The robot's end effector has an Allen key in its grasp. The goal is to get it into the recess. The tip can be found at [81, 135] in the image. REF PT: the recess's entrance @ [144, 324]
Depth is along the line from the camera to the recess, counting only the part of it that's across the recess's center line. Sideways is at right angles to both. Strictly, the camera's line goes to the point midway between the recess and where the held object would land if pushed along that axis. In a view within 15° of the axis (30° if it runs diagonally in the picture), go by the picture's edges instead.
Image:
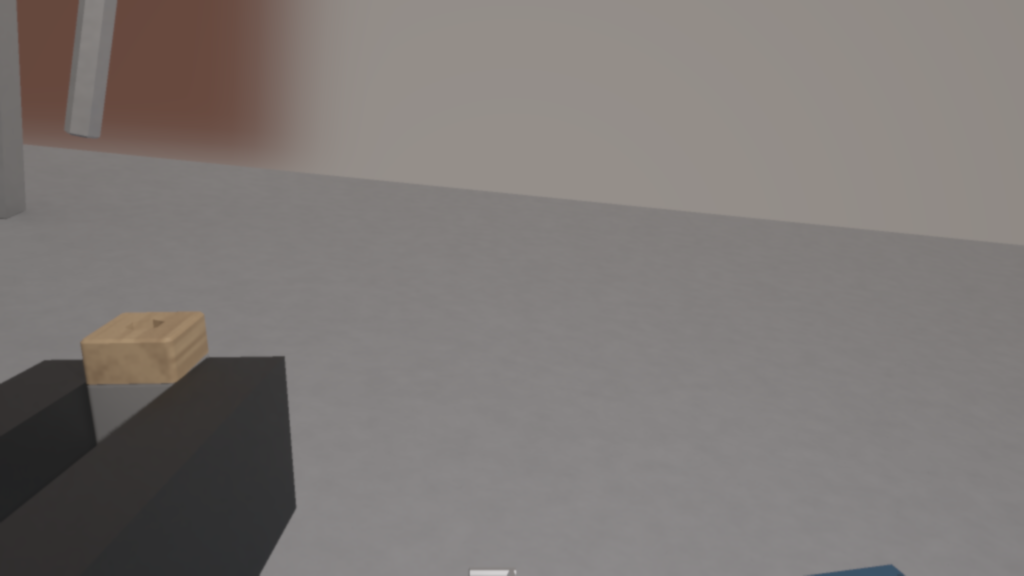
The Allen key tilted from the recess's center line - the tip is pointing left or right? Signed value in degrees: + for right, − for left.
-14
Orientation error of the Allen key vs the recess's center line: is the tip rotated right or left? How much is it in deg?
left, 14°
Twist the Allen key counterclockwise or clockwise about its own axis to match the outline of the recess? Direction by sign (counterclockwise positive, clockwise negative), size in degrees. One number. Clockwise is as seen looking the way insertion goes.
15
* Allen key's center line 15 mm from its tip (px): [96, 12]
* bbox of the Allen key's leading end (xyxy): [64, 132, 99, 138]
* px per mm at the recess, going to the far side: 2.1
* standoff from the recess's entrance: 25 mm
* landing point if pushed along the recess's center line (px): [110, 327]
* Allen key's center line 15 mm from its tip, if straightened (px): [62, 8]
